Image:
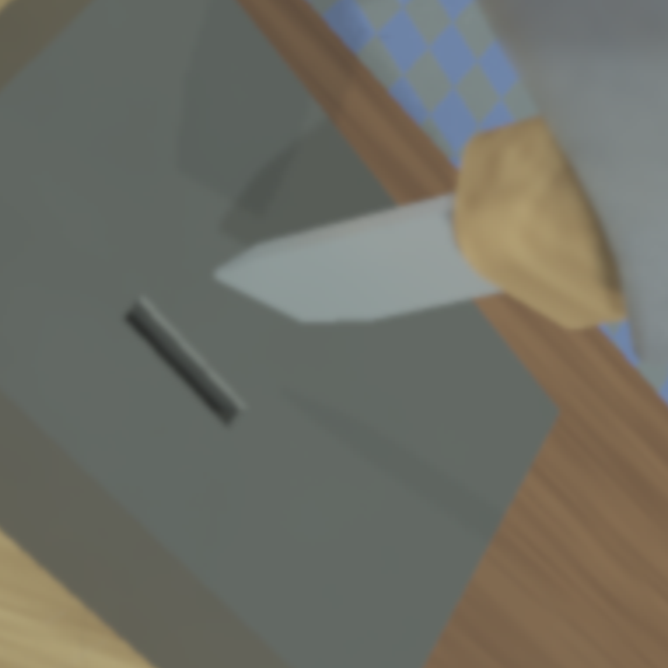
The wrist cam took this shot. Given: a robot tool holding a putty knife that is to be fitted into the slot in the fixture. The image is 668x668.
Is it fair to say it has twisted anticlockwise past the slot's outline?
Yes
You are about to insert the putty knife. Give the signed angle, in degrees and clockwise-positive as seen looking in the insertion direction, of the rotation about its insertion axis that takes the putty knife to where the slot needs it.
+22.6°
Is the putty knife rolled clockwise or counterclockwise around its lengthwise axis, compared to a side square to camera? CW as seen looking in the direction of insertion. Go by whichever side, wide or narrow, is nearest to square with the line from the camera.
Clockwise
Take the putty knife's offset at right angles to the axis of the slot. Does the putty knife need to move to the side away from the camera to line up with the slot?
No
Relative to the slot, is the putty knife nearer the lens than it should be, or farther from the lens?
Farther
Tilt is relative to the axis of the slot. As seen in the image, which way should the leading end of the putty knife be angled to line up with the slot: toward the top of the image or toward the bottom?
top
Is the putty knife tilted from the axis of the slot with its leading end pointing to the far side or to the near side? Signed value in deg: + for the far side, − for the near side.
-3.5
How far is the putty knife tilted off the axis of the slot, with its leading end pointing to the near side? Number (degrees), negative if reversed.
+3.5
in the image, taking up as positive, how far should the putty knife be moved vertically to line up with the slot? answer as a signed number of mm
-5.8 mm
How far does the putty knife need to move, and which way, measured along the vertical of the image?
5.8 mm toward the bottom
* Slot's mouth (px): (186, 364)
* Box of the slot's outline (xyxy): [127, 300, 243, 426]
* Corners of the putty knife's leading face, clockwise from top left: (215, 270), (304, 314), (302, 321), (214, 277)
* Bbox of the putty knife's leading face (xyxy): [214, 270, 304, 321]
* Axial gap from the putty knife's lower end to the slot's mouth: 11.5 mm
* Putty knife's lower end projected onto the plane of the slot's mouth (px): (189, 308)
